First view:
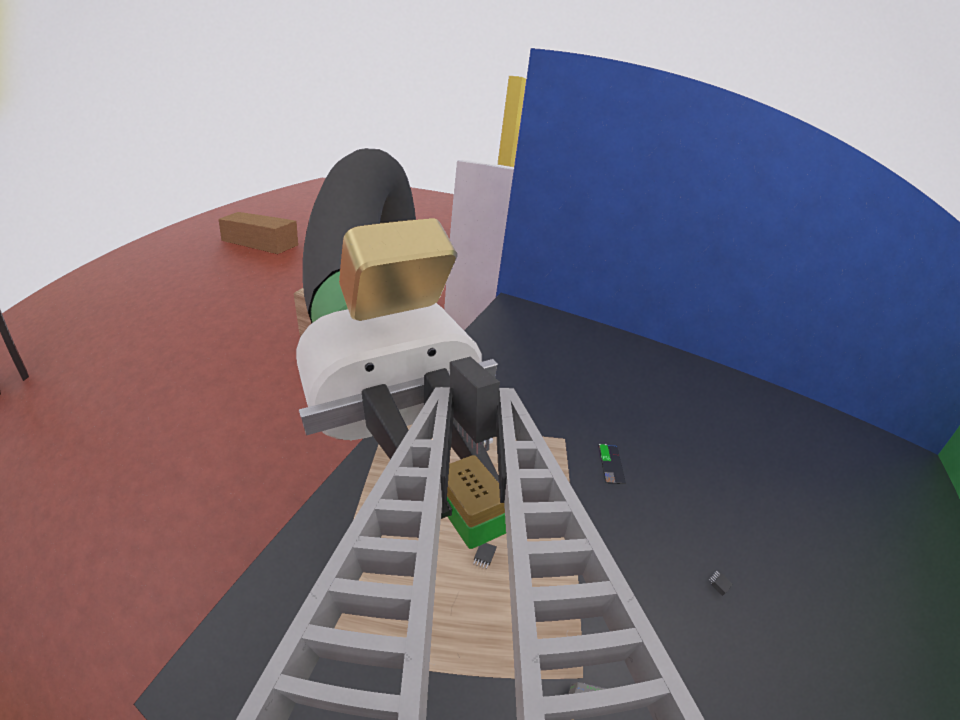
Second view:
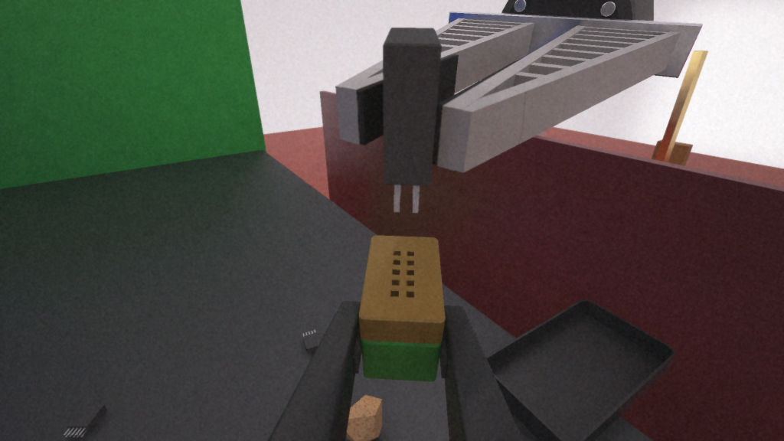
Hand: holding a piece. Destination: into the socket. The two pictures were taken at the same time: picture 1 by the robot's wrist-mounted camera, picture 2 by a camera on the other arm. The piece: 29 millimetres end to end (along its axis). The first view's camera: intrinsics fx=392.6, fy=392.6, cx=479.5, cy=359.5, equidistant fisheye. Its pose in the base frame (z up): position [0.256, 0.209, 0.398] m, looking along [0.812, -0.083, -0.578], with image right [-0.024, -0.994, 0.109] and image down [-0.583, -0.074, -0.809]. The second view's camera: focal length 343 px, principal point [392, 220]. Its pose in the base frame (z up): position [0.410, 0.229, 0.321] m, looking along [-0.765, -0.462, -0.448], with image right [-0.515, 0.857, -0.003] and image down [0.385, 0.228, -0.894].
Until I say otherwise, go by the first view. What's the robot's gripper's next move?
It's lined up and straight, so slide it straight in.

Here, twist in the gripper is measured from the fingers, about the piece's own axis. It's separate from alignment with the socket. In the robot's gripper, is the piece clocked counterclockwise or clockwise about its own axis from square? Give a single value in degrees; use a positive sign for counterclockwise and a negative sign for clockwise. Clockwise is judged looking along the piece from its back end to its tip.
+30
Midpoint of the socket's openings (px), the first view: [472, 482]
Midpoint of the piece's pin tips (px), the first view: [472, 440]
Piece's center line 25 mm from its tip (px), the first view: [473, 380]
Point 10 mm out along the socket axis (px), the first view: [472, 464]
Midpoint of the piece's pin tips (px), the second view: [406, 192]
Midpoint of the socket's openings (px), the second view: [403, 271]
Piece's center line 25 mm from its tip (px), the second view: [411, 60]
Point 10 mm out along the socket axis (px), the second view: [404, 239]
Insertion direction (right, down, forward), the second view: [-0.01, 0.82, 0.58]
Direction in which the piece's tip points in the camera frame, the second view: [-0.01, 0.82, 0.58]
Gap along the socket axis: 22 mm
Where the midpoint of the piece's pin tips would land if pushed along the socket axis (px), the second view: [403, 271]
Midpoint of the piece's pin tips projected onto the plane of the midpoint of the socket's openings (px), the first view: [472, 482]
